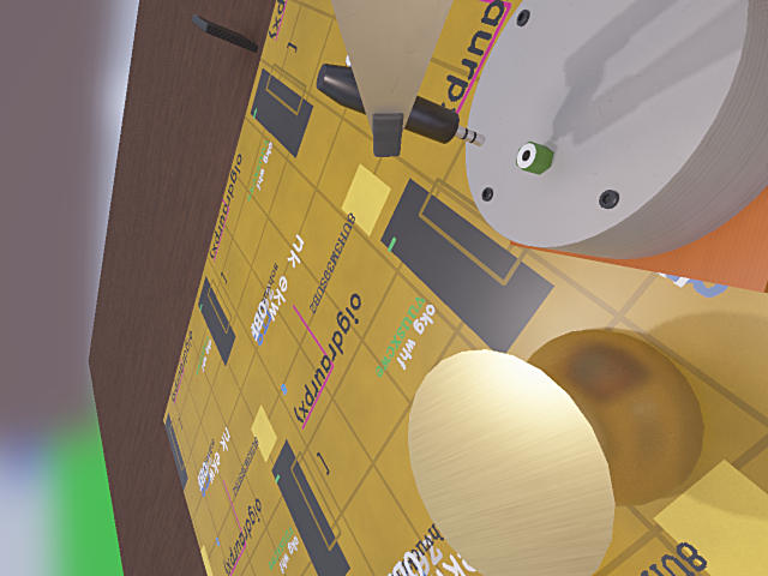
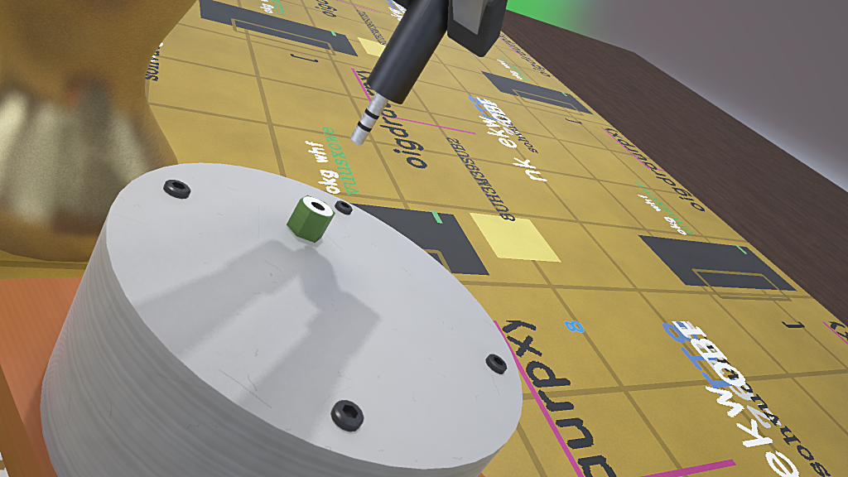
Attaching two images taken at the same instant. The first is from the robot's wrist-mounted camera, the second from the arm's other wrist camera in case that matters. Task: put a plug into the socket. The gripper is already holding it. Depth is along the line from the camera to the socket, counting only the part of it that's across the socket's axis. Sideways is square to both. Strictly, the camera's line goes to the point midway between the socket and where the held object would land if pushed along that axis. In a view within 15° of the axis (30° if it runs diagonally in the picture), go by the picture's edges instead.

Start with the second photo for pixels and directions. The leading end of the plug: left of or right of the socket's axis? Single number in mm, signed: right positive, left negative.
0.3
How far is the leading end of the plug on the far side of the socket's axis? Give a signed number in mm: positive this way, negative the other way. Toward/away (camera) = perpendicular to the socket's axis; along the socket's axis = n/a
-0.4
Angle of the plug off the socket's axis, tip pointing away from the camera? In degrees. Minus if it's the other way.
4
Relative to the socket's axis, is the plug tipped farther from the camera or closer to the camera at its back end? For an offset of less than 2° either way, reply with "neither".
Closer
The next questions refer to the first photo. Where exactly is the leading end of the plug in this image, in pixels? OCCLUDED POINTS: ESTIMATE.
(482,141)
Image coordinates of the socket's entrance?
(526,155)
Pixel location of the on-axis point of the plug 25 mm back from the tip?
(419,115)
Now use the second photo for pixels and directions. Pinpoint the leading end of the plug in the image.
(355,142)
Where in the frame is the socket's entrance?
(318,206)
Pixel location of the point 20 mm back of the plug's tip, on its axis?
(398,69)
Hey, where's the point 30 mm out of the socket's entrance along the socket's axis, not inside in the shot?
(376,102)
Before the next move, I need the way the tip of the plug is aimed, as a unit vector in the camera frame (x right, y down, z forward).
[-0.53, 0.75, 0.39]
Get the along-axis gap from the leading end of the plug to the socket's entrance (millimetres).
19.3
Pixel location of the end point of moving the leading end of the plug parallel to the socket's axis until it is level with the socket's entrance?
(318,207)
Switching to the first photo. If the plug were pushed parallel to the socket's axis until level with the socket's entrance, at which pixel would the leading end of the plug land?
(526,154)
